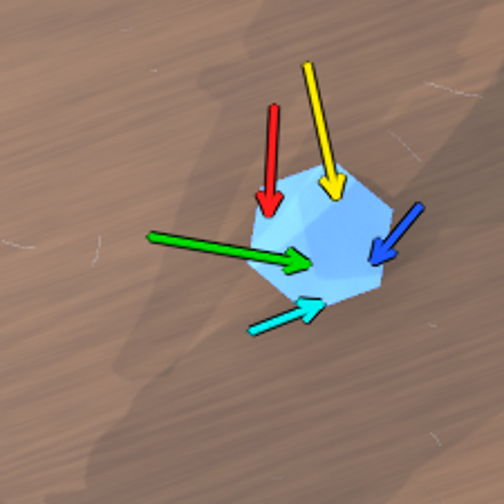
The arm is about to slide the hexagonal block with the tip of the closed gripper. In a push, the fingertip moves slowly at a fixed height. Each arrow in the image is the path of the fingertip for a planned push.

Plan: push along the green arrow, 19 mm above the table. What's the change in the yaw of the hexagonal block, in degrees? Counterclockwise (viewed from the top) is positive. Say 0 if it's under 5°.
18
